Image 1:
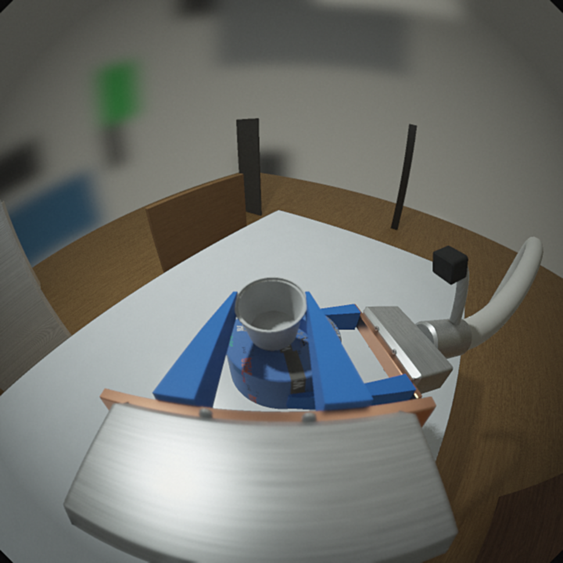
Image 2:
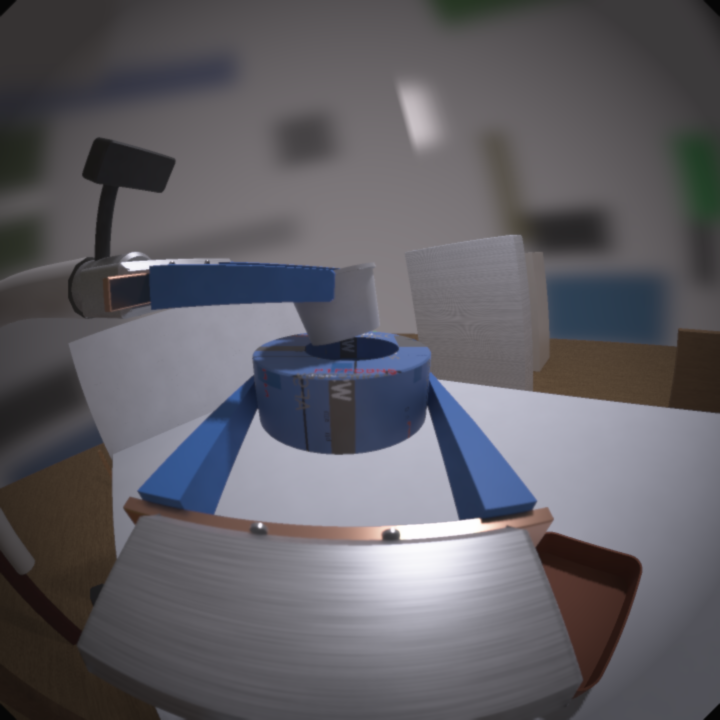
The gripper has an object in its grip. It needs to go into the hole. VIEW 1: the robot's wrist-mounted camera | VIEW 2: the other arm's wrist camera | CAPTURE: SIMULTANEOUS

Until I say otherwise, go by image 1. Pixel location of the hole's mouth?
[281, 331]
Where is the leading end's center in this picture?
[273, 329]
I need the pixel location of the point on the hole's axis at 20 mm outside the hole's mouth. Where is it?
[280, 309]
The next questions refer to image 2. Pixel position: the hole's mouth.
[351, 347]
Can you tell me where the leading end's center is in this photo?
[345, 334]
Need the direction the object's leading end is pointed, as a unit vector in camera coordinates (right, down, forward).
[0.26, 0.94, 0.21]
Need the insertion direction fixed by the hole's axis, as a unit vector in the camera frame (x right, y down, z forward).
[0.00, 0.96, 0.29]
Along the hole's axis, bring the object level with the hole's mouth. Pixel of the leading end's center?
[346, 343]
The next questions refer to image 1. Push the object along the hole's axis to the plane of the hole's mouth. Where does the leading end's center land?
[273, 334]
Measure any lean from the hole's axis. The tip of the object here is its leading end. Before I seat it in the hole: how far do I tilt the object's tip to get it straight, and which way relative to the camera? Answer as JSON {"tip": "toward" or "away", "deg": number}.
{"tip": "toward", "deg": 16}
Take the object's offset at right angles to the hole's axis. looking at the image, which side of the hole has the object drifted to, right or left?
left
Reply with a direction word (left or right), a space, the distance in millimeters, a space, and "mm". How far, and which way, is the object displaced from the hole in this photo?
left 6.0 mm
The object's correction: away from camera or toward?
Away from the camera.
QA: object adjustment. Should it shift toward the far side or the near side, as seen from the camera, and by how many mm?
Far side, 3.9 mm
